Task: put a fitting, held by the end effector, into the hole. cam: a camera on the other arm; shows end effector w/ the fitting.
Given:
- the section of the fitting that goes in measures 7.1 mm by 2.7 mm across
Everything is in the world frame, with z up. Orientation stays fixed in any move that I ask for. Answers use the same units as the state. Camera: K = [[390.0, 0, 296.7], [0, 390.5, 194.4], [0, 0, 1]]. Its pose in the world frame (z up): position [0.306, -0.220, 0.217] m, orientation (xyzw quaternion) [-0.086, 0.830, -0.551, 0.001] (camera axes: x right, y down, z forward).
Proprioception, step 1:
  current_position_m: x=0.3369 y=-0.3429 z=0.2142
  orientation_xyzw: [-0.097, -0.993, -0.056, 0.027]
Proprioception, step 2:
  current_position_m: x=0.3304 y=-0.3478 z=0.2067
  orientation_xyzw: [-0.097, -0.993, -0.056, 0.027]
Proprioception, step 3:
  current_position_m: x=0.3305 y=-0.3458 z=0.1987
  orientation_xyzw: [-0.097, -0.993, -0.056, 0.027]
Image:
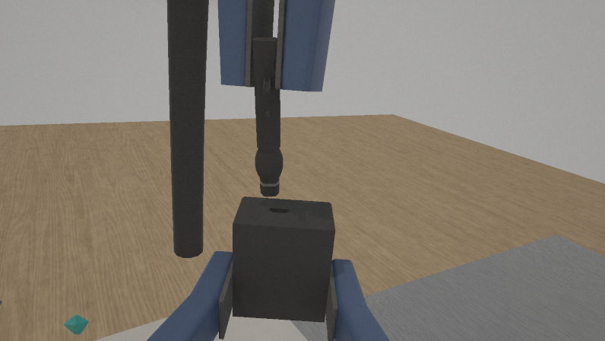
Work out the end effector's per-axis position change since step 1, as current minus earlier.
x=-0.0064 y=-0.0029 z=-0.0155
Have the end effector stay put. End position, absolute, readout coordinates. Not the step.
x=0.3305 y=-0.3458 z=0.1987
